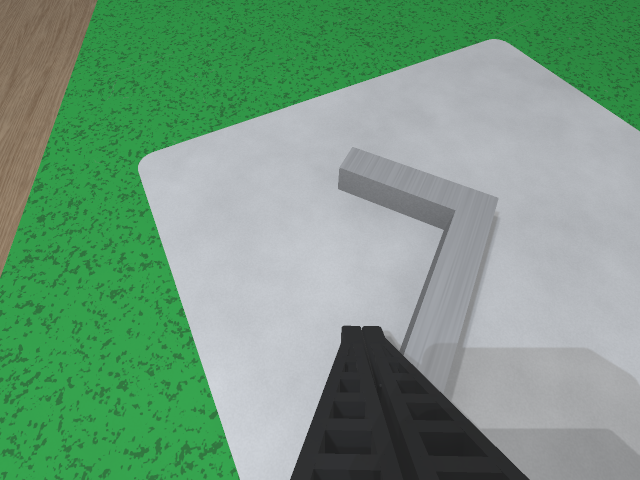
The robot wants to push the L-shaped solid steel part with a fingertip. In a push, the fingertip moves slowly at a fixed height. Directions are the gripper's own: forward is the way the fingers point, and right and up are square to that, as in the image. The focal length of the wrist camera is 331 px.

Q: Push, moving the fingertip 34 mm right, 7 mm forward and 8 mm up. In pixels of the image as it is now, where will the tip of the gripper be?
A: (442, 312)

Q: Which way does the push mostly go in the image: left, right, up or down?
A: right

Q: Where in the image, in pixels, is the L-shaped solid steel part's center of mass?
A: (424, 261)

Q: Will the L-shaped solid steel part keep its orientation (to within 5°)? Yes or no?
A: No

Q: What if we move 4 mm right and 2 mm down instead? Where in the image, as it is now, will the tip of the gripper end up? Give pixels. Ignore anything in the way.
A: (369, 340)

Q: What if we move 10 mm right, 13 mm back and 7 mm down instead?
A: (391, 371)
